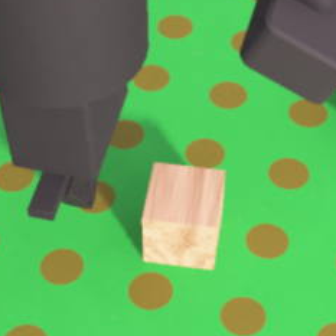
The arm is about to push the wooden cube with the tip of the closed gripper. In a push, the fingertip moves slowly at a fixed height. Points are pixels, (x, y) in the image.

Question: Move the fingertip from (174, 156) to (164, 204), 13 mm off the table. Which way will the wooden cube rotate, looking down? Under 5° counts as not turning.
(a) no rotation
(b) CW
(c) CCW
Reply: c
